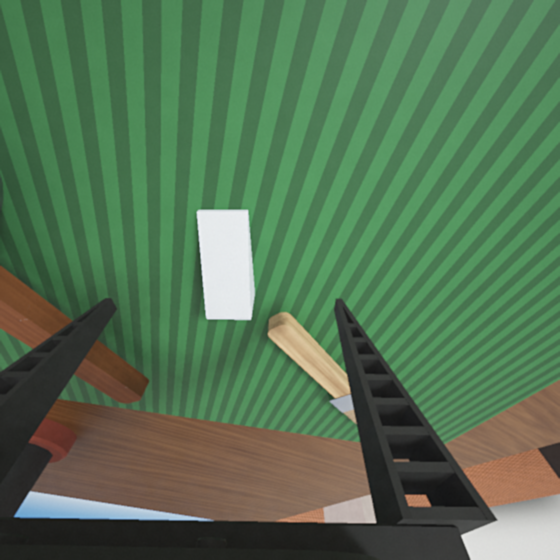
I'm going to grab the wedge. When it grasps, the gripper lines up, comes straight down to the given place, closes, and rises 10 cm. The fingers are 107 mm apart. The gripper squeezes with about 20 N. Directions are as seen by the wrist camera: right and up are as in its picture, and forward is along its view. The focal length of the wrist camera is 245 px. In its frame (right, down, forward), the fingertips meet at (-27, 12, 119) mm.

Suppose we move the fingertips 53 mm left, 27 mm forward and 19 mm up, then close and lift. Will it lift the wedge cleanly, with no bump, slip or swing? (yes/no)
no
